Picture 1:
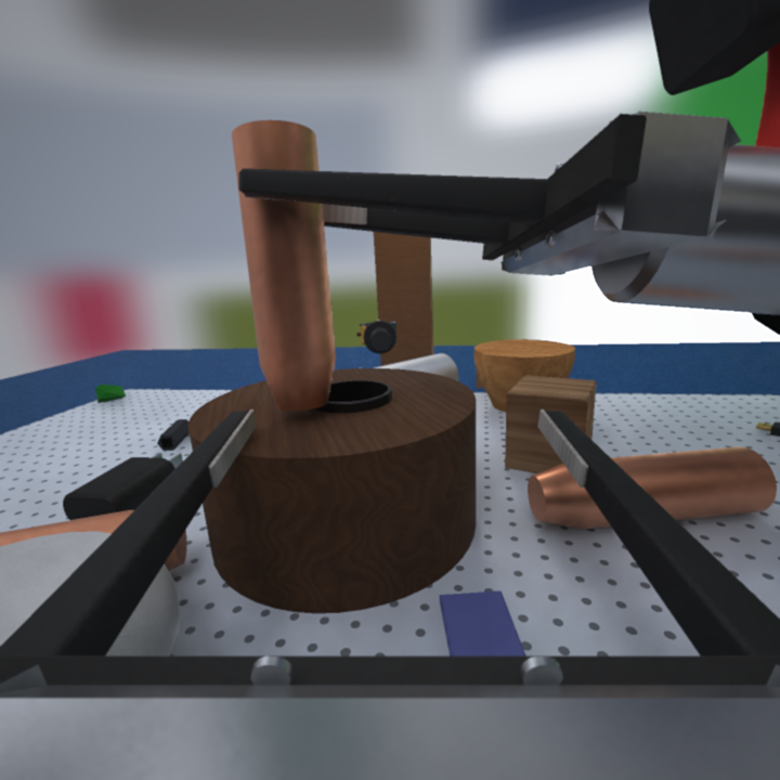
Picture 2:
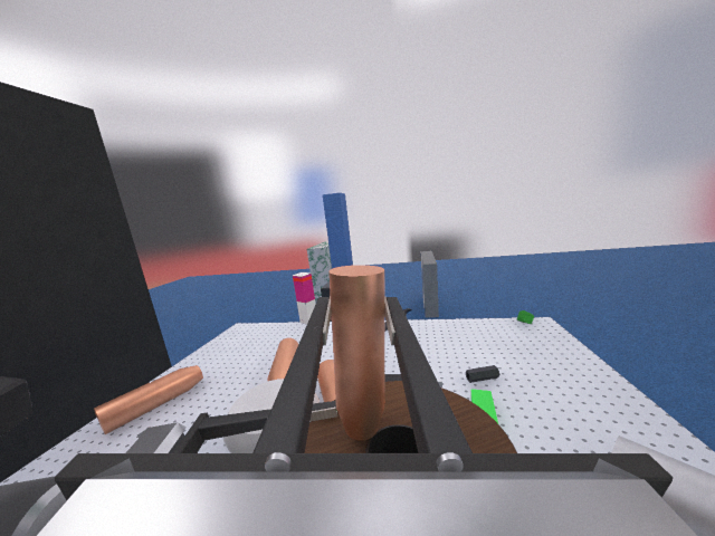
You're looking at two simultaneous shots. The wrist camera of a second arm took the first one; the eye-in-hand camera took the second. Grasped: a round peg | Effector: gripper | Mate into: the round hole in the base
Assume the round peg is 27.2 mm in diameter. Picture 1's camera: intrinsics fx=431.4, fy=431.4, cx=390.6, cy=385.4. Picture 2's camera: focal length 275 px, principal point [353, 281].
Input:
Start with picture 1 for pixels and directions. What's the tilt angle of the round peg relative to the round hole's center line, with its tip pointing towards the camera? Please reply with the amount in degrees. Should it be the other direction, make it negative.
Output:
5

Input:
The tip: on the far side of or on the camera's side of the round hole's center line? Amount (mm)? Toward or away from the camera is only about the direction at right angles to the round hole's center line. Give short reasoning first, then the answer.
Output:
Picture 1: tip at [303, 404], round hole at [350, 390]
Picture 2: tip at [361, 427], round hole at [399, 449]
Let g be the gap along the axis, d the offset away from picture 1's camera, and s the offset to the right in picture 1
s ≈ -18.8 mm
In picture 1 it looks -3.8 mm out along the axis: 0.96 g + 0.27 d + 0.01 s = -3.8
In picture 2 it looks -20.4 mm across the axis (right is positive): 0.97 d + 0.25 s = -20.4
Solving: g = 0.8 mm, d = -16.2 mm
Answer: camera's side, 16.2 mm

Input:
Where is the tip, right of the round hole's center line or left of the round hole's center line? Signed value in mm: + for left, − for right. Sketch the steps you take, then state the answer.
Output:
Tip at [303, 404], round hole at [350, 390]
Gap along the axis ≈ 0.8 mm
Pushed straight in, it lands at [303, 406]
Its miss has a component of 48.3 px left
Scale that way ≈ 2.57 px/mm
Offset = 48.3 / 2.57 = 18.8 mm
Answer: 18.8

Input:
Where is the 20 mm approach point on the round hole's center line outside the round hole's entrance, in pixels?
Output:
[346, 342]

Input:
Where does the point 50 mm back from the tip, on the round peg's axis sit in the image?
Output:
[288, 265]

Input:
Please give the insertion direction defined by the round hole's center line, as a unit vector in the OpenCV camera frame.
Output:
[0.05, 0.96, 0.26]

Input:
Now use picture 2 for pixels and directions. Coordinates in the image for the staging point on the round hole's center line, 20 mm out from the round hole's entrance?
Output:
[396, 416]

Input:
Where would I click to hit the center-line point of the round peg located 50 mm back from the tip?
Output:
[358, 347]

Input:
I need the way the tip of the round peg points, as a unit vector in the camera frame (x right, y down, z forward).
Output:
[0.03, 0.97, 0.23]

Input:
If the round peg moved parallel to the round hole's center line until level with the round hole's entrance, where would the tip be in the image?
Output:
[361, 429]

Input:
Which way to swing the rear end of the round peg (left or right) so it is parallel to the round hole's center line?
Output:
left

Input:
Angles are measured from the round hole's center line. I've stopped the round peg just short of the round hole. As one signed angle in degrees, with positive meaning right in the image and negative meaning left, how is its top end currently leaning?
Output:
4°
